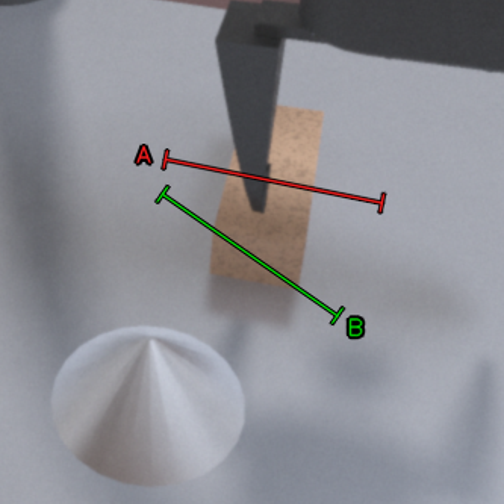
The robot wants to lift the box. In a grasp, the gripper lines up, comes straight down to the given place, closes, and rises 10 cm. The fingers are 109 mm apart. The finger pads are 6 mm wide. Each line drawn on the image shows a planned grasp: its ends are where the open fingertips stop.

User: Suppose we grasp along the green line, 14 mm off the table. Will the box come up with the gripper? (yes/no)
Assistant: no
